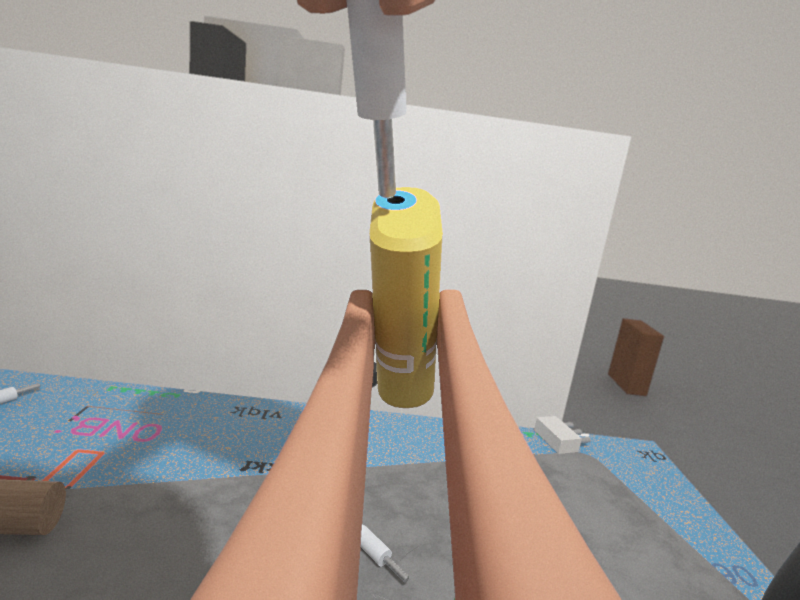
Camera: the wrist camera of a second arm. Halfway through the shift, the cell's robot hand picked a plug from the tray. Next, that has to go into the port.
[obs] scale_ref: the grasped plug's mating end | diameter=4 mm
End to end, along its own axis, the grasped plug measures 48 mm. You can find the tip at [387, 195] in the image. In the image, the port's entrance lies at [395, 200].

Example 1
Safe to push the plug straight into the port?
Not yet. Tilt the plug's tail end 2 deg right and 3 deg closer to the camera, pivoting on its tip. Move the plug 1.9 mm right and 5.8 mm farther from the camera. Then push it straight in.
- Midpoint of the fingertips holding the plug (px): [372, 7]
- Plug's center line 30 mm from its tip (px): [377, 47]
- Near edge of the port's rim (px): [396, 204]
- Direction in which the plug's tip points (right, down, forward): [0.04, 0.81, 0.58]
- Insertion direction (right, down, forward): [0.00, 0.78, 0.62]
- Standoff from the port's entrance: 4.1 mm
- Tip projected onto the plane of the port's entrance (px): [387, 212]
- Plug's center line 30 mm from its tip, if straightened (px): [383, 48]
